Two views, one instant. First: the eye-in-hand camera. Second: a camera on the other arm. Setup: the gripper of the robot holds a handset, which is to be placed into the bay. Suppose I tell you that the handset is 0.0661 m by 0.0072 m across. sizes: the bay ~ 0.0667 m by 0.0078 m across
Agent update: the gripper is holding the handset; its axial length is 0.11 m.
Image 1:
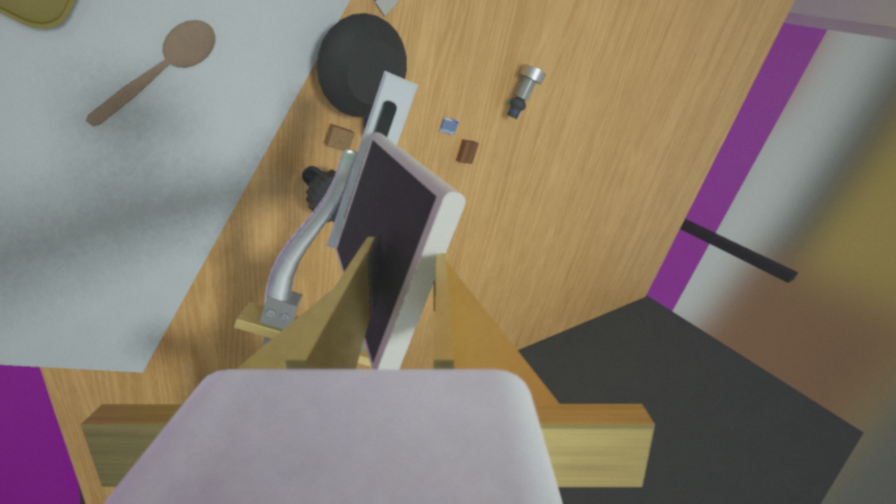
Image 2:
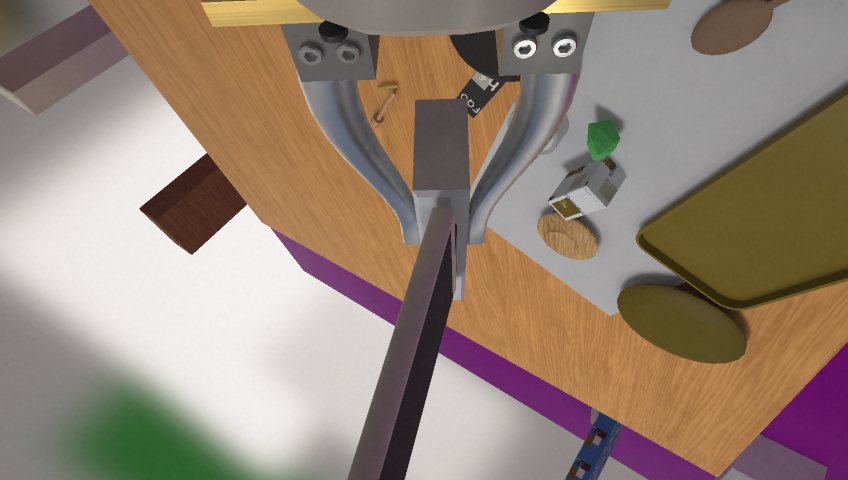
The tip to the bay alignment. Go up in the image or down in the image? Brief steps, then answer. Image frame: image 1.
Tip at (359,195), bay at (369,164)
Gap along the axis ≈ 4.0 mm
Pushed straight in, it lands at (359,193)
Its miss has a component of 28.8 px down in the image
Scale that way ≈ 1.93 px/mm
Offset = 28.8 / 1.93 = 14.9 mm
Final answer: Up

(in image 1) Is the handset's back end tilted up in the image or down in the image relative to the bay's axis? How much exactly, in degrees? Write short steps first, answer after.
Tip at (359,195)
50 mm back along its center line: (378,228)
If it were straight, that would be at (348,218)
The difference has a component of 11.1 px down in the image
At about 2.35 px/mm, that's 11.1 / 2.35 = 4.7 mm
Its back end leans asin(4.7 / 50) = 5° that way, so its tip points up in the image
Final answer: 5° down

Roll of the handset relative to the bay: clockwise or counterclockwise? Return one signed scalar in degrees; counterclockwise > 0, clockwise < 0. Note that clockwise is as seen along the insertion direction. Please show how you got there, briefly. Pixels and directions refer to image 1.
Across its tip, its midline runs from (340,252) to (379,134)
Matched to the bay, that would run from (339,251) to (380,134)
So it's rolled about 1° counterclockwise
Final answer: 1

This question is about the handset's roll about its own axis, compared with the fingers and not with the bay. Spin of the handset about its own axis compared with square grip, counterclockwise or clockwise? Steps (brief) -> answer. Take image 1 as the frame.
Across its tip, its midline runs from (340,252) to (379,134)
Square in the fingers, that would run from (363,253) to (354,130)
So it's rolled about 22° clockwise
Final answer: Clockwise

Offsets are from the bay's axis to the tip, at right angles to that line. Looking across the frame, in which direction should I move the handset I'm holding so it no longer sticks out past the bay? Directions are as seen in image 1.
To the right.

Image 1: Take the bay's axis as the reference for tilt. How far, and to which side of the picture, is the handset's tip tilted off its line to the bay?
14° to the left

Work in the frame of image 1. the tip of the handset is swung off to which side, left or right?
left
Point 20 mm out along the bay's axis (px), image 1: (366,170)
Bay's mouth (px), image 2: (446,262)
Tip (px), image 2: (445,254)
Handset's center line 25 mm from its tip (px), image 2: (427,319)
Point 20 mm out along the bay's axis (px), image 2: (446,311)
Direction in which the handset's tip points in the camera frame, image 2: [0.27, -0.86, 0.42]
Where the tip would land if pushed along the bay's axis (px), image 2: (445,244)
